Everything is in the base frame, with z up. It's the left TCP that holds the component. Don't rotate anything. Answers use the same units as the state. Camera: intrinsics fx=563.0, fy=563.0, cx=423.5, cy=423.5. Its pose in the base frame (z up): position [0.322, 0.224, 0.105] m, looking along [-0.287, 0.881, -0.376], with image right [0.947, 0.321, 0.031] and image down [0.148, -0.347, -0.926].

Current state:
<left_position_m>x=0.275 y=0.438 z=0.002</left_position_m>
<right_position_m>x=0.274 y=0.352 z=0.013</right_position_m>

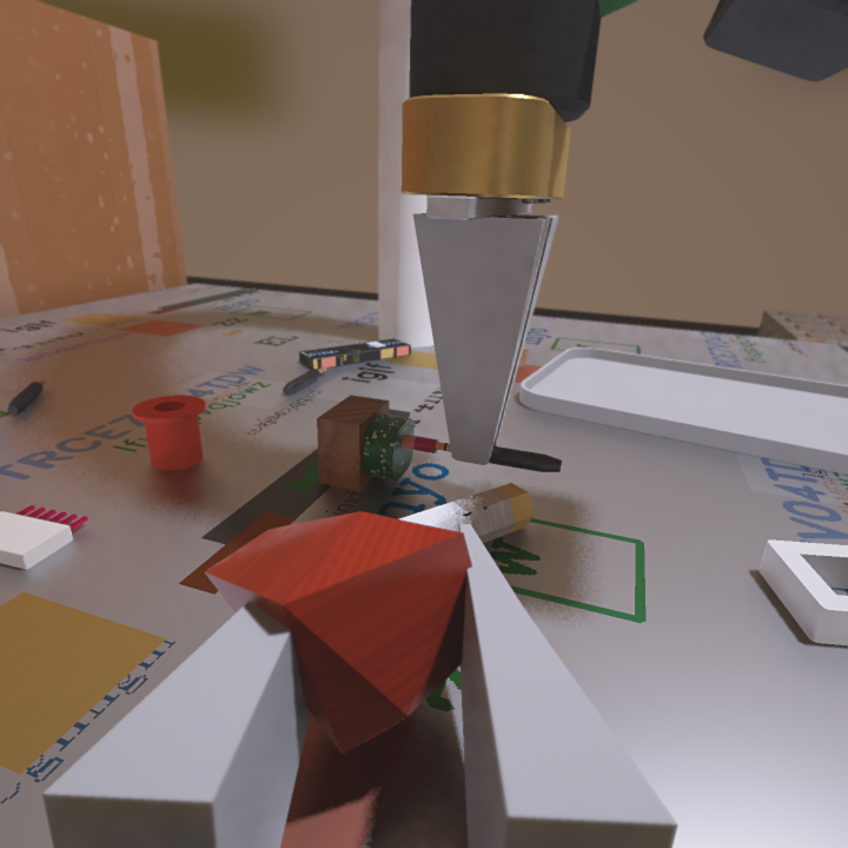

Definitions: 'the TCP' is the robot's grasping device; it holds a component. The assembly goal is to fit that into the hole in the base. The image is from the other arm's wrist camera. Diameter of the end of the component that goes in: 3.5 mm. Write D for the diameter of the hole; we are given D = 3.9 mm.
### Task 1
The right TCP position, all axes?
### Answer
x=0.274 y=0.352 z=0.013
